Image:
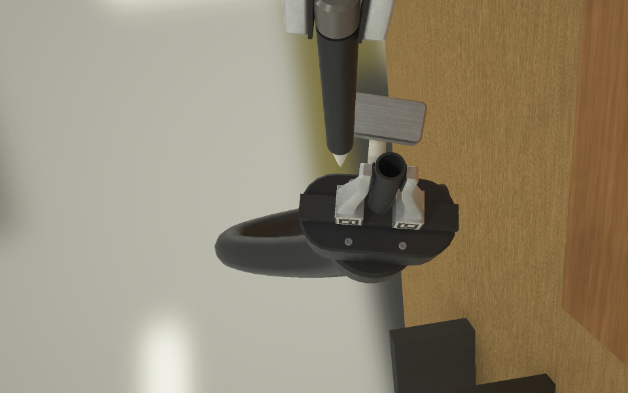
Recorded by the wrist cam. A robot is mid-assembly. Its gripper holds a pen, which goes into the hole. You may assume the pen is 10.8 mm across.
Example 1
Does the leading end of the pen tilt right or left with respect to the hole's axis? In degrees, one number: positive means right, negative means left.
0
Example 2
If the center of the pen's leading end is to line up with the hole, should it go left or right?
Right
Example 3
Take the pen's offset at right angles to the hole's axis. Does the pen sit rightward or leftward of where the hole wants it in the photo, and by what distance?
Leftward, 23 mm
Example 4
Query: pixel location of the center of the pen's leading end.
[340, 165]
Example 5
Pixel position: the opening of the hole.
[390, 166]
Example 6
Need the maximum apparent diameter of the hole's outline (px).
25 px
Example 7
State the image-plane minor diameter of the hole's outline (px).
23 px
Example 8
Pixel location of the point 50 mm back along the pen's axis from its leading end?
[339, 114]
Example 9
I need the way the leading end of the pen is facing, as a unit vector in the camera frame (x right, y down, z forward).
[0.07, 0.29, 0.95]
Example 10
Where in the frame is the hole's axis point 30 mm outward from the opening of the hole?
[398, 138]
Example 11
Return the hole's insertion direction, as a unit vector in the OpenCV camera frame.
[0.07, 0.29, 0.95]
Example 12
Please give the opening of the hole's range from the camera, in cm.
19.7 cm
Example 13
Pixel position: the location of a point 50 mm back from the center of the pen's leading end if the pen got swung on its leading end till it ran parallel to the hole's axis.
[339, 114]
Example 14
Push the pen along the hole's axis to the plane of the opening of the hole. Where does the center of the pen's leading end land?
[340, 166]
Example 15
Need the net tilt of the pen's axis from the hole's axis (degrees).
0 deg
